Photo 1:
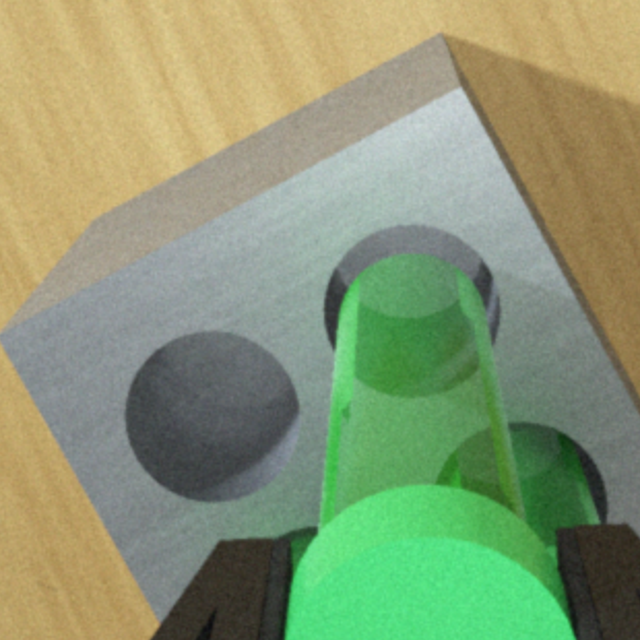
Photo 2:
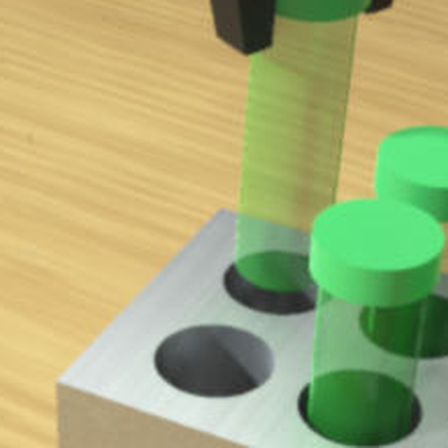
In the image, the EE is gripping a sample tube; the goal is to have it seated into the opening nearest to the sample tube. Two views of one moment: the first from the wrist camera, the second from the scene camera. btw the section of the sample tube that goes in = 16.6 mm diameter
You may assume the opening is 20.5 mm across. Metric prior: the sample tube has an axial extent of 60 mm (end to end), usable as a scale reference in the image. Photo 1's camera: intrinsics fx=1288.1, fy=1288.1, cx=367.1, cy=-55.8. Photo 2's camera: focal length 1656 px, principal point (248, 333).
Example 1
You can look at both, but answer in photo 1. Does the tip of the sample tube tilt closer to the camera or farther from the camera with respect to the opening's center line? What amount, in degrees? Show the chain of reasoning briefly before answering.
Tip at (412, 321)
50 mm back along its center line: (425, 585)
If it were straight, that would be at (427, 556)
The difference has a component of 29.1 px farther from the camera
At about 13.07 px/mm, that's 29.1 / 13.07 = 2.2 mm
Its tail end leans asin(2.2 / 50) = 3° that way, so its tip points closer to the camera
Answer: 3° closer
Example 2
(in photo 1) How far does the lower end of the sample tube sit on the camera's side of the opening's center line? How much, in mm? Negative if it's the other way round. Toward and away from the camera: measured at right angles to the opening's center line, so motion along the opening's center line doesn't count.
0.0
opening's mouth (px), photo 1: (411, 311)
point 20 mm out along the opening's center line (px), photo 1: (416, 379)
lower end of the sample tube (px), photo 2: (280, 266)
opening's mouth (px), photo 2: (279, 282)
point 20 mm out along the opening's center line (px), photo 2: (286, 186)
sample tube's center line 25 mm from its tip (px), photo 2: (292, 147)
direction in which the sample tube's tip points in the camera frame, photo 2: [-0.07, 0.78, 0.62]
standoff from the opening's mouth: 3.3 mm
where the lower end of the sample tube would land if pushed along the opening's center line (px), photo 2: (279, 282)
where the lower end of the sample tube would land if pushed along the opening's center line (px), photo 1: (411, 311)
